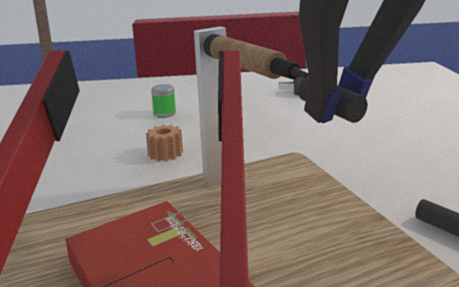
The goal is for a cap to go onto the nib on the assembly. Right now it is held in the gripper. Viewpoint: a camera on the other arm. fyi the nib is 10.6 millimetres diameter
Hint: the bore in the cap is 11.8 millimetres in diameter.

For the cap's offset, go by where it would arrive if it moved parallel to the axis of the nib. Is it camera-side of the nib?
No.
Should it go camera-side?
Yes.
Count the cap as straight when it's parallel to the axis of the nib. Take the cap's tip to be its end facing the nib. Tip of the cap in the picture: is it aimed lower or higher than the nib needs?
higher
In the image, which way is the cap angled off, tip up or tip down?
Tip up
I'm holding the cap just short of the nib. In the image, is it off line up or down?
down
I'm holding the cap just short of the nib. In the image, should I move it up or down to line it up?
up
